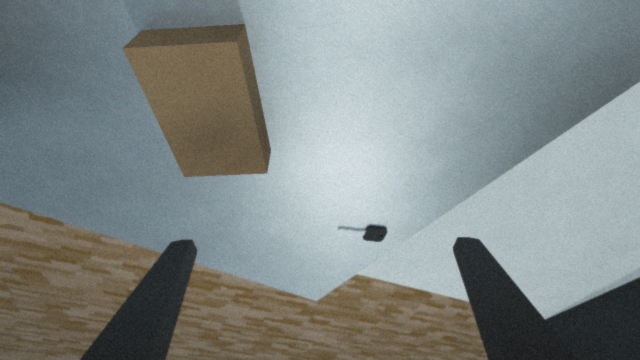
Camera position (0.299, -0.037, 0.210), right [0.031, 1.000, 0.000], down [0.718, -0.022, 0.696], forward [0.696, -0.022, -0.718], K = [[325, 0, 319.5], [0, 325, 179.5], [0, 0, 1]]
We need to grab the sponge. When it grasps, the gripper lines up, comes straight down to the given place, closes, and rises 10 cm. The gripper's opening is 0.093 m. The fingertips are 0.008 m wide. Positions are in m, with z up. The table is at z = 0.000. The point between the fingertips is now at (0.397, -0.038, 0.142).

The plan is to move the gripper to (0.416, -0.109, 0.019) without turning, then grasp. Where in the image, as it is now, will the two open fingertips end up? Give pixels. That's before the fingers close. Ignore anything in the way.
(151, 110) and (287, 109)

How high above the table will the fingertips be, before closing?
0.019 m

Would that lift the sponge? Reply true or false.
true

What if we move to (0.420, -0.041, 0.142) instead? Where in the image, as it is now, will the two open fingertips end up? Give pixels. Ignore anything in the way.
(205, 277) and (433, 275)

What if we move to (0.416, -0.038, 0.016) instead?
(254, 105) and (392, 103)

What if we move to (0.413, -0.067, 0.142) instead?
(134, 269) and (370, 267)
